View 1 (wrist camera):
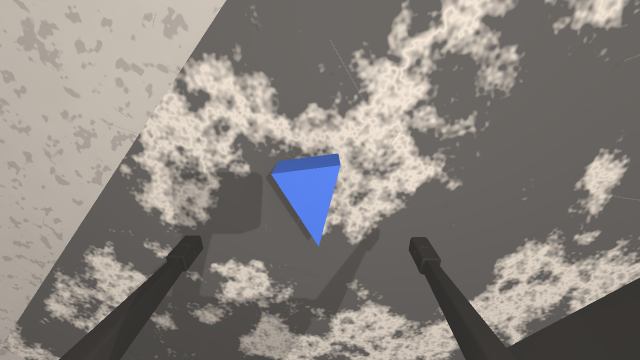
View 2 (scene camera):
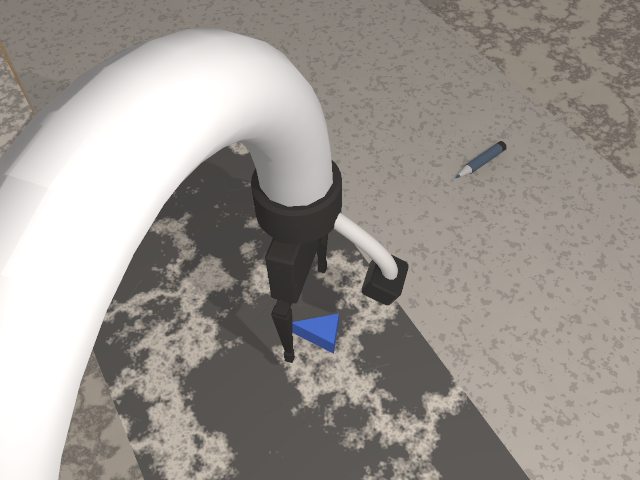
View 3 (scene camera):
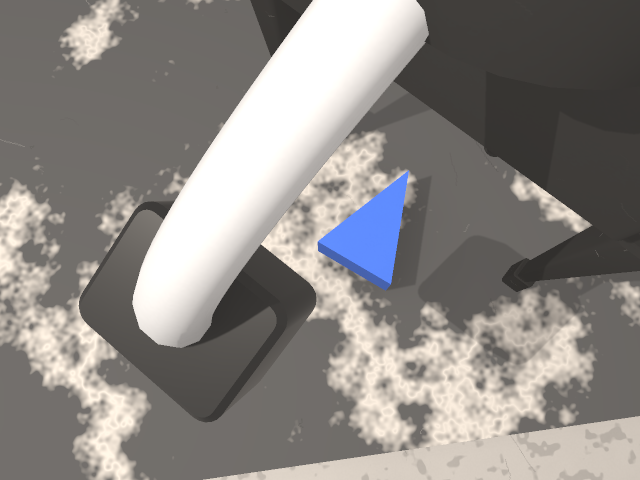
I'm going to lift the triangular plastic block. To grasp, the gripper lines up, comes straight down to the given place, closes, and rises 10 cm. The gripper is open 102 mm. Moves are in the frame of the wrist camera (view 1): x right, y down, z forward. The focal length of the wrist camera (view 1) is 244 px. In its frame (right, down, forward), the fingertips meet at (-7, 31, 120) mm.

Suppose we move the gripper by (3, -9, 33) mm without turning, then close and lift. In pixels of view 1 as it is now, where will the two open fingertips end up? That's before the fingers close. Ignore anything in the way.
(232, 215) and (395, 216)

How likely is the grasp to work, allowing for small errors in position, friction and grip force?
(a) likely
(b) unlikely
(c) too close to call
a

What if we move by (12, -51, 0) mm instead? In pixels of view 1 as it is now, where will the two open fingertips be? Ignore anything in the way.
(226, 139) and (433, 139)

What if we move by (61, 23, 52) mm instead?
(323, 255) and (468, 256)

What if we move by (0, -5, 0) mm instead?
(202, 233) and (409, 234)

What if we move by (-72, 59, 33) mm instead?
(112, 322) and (273, 325)

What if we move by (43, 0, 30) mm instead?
(295, 229) and (461, 231)

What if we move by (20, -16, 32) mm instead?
(258, 203) and (422, 204)
